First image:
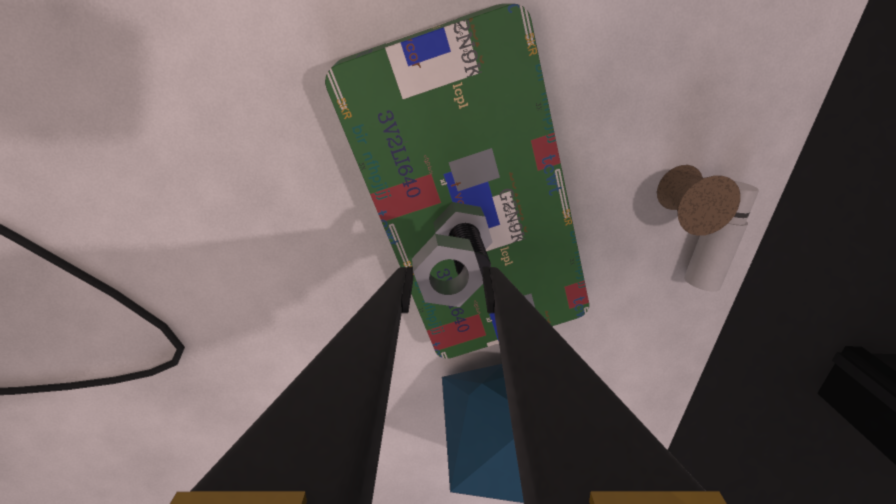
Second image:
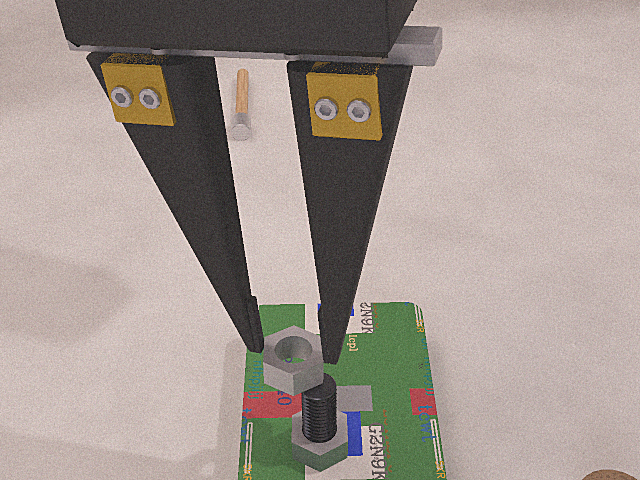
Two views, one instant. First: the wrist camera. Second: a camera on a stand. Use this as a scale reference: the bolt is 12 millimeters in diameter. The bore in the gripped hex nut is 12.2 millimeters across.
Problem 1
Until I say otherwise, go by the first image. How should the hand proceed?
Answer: Tilt the gripped hex nut's back end 3.6° away from the camera, pivoting on its leading end. Move the gripped hex nut 8.5 mm right and 4.9 mm away from the camera. Then guide it straight on.
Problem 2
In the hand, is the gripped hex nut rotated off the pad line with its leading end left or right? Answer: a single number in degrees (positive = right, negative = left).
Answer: -6.1
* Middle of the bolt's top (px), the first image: [473, 268]
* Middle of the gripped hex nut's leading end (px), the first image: [445, 263]
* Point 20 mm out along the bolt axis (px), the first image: [484, 301]
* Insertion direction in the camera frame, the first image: [-0.10, -0.45, 0.89]
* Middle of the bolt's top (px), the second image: [318, 385]
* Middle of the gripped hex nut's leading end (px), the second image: [293, 371]
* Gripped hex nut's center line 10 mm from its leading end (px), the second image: [293, 349]
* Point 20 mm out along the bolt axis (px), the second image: [318, 344]
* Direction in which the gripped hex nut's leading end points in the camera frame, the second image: [-0.01, 0.79, 0.62]
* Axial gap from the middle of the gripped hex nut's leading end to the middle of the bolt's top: 0.8 mm
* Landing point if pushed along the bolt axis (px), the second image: [293, 372]
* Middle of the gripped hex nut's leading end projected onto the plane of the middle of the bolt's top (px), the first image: [445, 262]
